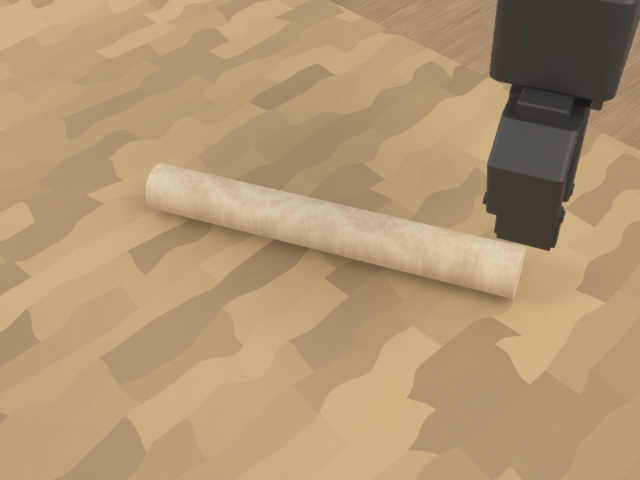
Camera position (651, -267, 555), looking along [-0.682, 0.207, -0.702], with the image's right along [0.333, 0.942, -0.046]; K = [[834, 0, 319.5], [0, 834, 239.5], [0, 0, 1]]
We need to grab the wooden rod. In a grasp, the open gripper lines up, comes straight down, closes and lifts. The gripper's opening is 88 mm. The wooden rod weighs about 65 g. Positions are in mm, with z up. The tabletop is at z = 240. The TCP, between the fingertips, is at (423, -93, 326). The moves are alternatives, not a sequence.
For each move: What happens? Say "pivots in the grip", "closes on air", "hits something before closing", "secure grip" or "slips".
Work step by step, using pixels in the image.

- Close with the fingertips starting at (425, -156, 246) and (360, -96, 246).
Open fingertips: (411, 329) and (465, 211)
Their height above the table: 6 mm
Way in: clear.
The fingers overlap it by 20 mm from their tips.
Width at the pads: 25 mm
Once gripped, the pads press on it head-on.
Weight: about 65 g
Center of mass: (326, 226), 63 mm horizontally from the middle of where it's gripped
The pads can hold that.
Answer: secure grip

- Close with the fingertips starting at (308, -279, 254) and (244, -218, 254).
Open fingertips: (109, 227) and (192, 132)
Their height above the table: 14 mm
Way in: clear.
The fingers overlap it by 12 mm from their tips.
Width at the pads: 25 mm
Once gripped, the pads press on it about 5° from head-on.
Weight: about 65 g
Center of mass: (326, 226), 100 mm horizontally from the middle of where it's gripped
The pads can hold that.
Answer: secure grip

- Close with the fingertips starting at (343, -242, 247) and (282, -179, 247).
Open fingertips: (194, 262) and (275, 163)
Their height above the table: 7 mm
Way in: clear.
The fingers overlap it by 19 mm from their tips.
Width at the pads: 26 mm
Once gripped, the pads press on it head-on.
Weight: about 65 g
Center of mass: (326, 226), 54 mm horizontally from the middle of where it's gripped
The pads can hold that.
Answer: secure grip

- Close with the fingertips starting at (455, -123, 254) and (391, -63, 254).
Open fingertips: (506, 347) and (550, 221)
Their height above the table: 14 mm
Way in: clear.
The fingers overlap it by 12 mm from their tips.
Width at the pads: 25 mm
Once gripped, the pads press on it about 5° from head-on.
Weight: about 65 g
Center of mass: (326, 226), 100 mm horizontally from the middle of where it's gripped
The pads can hold that.
Answer: secure grip

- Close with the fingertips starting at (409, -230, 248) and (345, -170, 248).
Open fingertips: (251, 349) and (326, 227)
Their height above the table: 8 mm
Way in: a finger hits the wooden rod at (344, 208).
Answer: hits something before closing

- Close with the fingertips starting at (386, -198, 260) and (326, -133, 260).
Open fingertips: (299, 278) and (377, 171)
Their height above the table: 20 mm
Way in: clear.
The fingers overlap it by 6 mm from their tips.
They meet a corner or a slope.
That's too steep for friction to hold.
Answer: slips
